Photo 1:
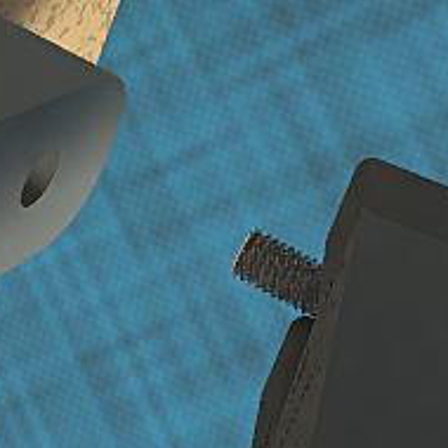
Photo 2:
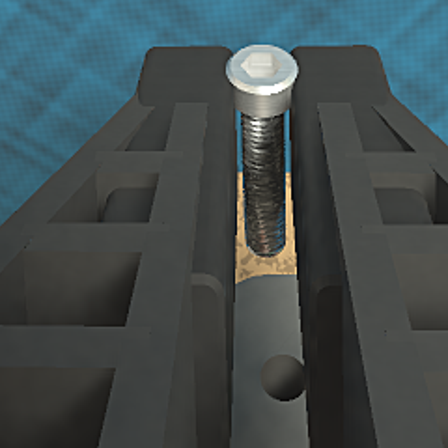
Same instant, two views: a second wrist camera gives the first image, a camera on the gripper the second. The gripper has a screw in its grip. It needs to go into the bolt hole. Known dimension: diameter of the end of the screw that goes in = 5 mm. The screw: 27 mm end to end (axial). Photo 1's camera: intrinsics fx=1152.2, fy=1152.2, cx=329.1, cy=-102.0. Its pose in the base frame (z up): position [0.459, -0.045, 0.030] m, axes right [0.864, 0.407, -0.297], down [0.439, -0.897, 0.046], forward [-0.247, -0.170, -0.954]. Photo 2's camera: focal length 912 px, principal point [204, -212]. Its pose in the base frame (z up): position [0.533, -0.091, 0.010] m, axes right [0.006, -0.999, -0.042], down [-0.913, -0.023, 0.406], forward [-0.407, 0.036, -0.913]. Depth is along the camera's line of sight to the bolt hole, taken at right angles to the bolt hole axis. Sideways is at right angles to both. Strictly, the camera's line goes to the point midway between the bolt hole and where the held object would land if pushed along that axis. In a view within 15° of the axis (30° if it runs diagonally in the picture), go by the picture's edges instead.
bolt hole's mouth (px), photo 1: [40, 178]
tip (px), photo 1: [243, 250]
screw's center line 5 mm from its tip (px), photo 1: [291, 276]
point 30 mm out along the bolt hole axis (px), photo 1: [319, 334]
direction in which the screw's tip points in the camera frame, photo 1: [-0.88, -0.40, 0.26]
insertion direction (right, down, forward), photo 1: [-0.88, -0.40, 0.26]
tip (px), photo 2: [265, 241]
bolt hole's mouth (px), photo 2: [283, 377]
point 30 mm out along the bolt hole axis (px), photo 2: [281, 202]
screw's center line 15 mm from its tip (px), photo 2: [263, 146]
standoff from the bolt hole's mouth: 20 mm
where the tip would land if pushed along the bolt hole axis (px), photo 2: [267, 353]
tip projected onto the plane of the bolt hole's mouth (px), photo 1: [64, 152]

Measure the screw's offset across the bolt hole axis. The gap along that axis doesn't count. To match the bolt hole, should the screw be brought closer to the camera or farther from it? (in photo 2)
Closer

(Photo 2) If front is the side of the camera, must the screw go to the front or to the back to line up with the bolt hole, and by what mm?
To the front, 3 mm.

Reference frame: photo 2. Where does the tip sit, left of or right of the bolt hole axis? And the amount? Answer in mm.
2 mm left

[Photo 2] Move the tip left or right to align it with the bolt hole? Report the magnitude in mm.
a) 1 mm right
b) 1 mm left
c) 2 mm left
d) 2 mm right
d
